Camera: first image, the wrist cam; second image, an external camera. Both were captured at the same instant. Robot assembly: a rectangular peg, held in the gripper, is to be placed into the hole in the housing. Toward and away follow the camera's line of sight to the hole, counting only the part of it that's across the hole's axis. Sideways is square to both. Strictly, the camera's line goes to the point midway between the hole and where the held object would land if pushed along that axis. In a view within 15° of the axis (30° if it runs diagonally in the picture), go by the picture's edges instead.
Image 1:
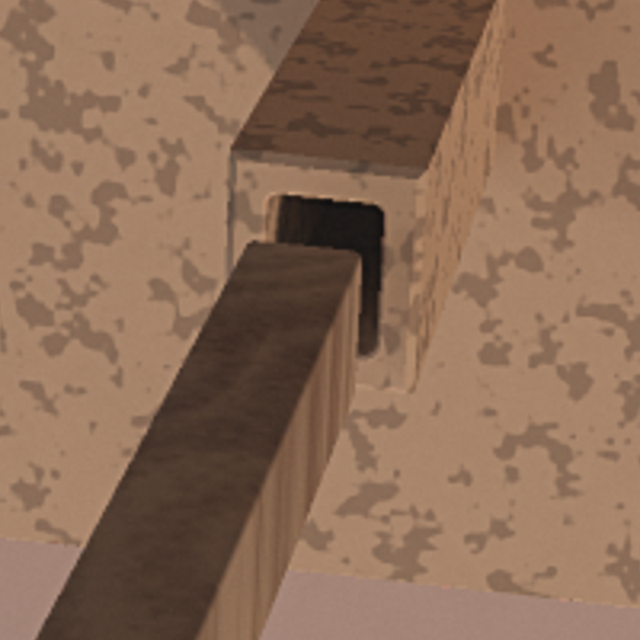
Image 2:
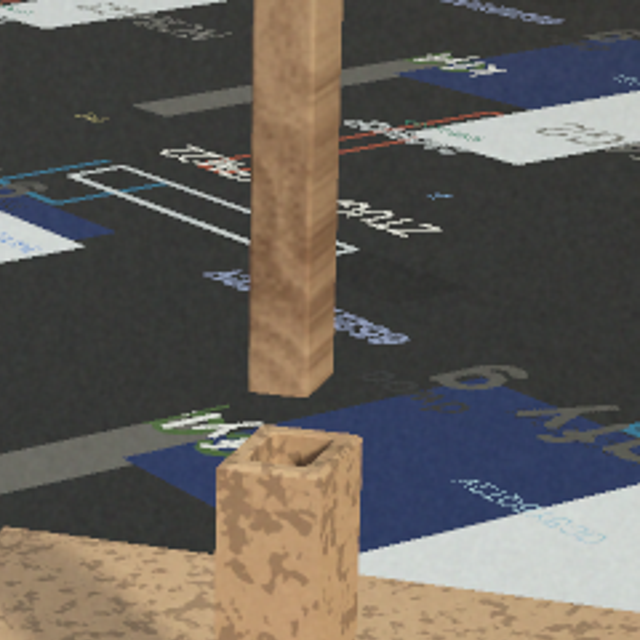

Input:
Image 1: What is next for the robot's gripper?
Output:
It's lined up and straight, so slide it straight in.
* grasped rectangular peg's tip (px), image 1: [300, 322]
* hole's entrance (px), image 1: [321, 276]
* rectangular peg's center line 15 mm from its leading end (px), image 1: [236, 462]
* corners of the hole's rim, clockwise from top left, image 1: [266, 193], [384, 205], [375, 357], [260, 345]
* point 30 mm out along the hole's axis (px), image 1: [188, 567]
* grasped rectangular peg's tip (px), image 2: [290, 381]
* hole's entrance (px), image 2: [289, 448]
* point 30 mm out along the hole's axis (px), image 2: [296, 83]
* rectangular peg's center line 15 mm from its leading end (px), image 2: [294, 200]
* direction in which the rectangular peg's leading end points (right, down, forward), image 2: [0.06, 0.92, 0.40]
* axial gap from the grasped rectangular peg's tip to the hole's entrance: 5.8 mm
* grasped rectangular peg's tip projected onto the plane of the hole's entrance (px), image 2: [289, 448]
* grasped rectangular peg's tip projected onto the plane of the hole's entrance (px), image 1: [321, 276]
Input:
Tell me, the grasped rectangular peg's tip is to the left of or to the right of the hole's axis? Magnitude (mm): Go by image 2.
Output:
0.0 mm
